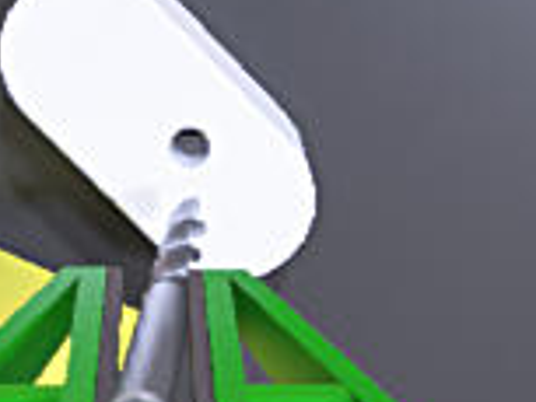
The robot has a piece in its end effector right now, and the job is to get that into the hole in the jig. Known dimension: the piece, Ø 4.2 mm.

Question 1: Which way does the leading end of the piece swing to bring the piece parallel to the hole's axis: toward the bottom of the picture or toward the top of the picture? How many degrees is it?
3 deg up

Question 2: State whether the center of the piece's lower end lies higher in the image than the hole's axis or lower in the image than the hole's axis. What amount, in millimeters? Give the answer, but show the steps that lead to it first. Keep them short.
Leading end at [190, 214], hole at [189, 148]
Gap along the axis ≈ 8.2 mm
Pushed straight in, it lands at [190, 193]
Its miss has a component of 45.0 px toward the bottom of the picture
Scale that way ≈ 9.02 px/mm
Offset = 45.0 / 9.02 = 5.0 mm
So: 5.0 mm lower

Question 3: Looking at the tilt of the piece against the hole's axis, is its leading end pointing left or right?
Right

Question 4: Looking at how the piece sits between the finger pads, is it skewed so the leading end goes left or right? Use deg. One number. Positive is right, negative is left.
5
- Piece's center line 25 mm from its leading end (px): [174, 277]
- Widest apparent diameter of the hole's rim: 42 px
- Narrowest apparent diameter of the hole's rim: 41 px
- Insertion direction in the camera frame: [0.03, -0.34, 0.94]
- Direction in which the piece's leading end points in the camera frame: [0.08, -0.29, 0.95]
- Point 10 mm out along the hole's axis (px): [189, 171]
